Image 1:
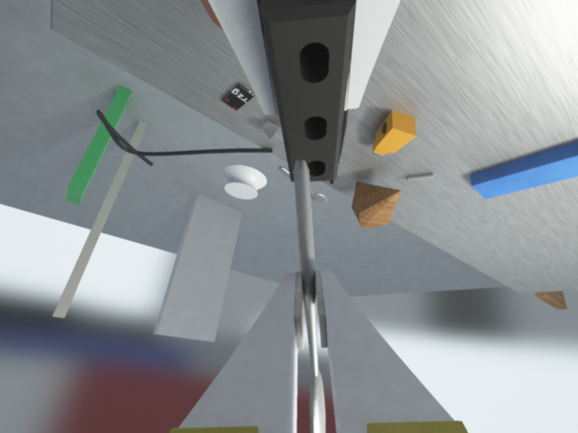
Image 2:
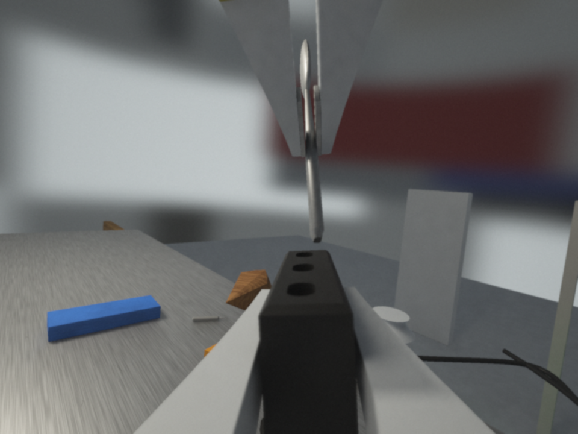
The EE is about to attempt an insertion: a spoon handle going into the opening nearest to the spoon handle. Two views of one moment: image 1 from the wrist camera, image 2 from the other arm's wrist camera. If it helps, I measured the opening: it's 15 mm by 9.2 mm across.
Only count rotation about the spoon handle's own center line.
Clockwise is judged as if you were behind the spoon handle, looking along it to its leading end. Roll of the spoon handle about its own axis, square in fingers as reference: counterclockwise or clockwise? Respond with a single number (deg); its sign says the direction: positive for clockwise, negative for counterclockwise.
-8
